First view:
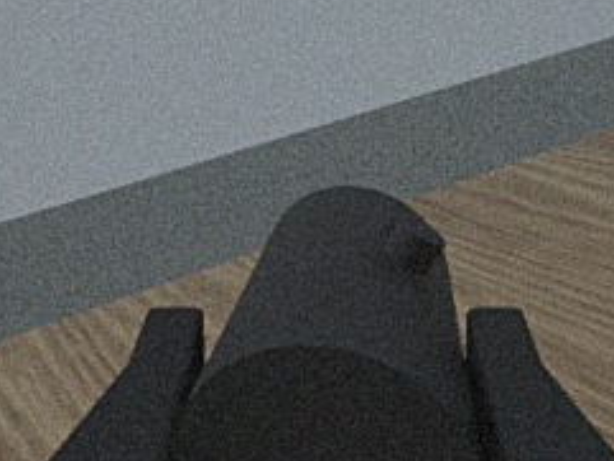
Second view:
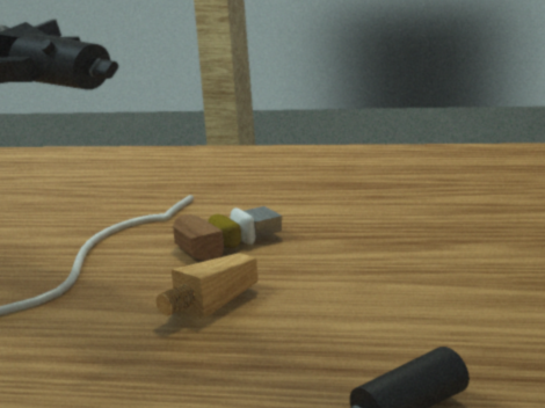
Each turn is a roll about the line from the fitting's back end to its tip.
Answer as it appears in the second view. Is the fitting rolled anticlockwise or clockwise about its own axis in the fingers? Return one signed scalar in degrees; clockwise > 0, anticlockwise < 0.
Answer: -31
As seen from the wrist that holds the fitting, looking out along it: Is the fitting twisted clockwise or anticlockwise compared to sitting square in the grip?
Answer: Clockwise
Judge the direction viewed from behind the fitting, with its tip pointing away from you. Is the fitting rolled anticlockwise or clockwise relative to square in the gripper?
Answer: Clockwise
